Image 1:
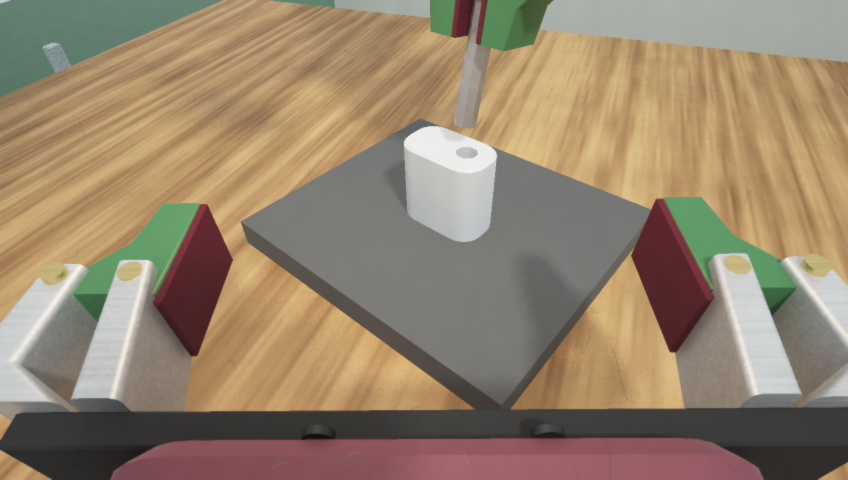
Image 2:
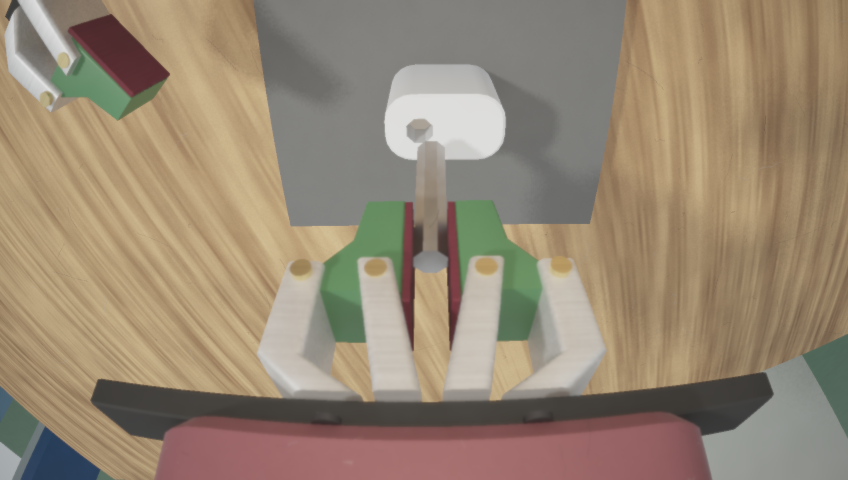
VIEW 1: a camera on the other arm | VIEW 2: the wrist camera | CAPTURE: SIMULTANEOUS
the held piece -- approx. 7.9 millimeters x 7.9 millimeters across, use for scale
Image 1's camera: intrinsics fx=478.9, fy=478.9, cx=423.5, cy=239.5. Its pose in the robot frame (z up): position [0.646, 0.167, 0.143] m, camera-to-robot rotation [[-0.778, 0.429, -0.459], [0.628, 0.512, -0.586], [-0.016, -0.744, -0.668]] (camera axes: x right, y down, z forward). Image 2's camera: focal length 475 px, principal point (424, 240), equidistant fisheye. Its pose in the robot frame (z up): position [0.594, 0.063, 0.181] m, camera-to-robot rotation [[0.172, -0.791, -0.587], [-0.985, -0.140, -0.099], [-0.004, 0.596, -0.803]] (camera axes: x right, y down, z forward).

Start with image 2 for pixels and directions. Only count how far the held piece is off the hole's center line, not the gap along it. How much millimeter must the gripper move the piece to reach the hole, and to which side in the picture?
3.4 mm to the left
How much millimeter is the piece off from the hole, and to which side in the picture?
3.4 mm to the right
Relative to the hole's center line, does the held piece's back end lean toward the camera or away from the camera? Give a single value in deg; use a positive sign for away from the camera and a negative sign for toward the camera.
12
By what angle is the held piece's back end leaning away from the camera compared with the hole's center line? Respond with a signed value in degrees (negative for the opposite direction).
12
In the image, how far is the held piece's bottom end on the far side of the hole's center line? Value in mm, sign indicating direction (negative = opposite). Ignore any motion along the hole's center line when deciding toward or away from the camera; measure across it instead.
2.5
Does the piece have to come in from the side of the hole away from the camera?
Yes
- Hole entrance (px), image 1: (466, 152)
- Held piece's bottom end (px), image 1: (464, 124)
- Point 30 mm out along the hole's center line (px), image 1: (470, 74)
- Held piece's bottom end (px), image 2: (431, 151)
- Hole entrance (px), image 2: (419, 130)
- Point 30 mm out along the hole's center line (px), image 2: (418, 178)
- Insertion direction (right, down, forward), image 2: [0.00, -0.60, 0.80]
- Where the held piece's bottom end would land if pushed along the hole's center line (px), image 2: (430, 138)
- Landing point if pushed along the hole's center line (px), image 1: (463, 146)
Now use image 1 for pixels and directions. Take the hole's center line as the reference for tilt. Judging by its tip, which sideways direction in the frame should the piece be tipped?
Right
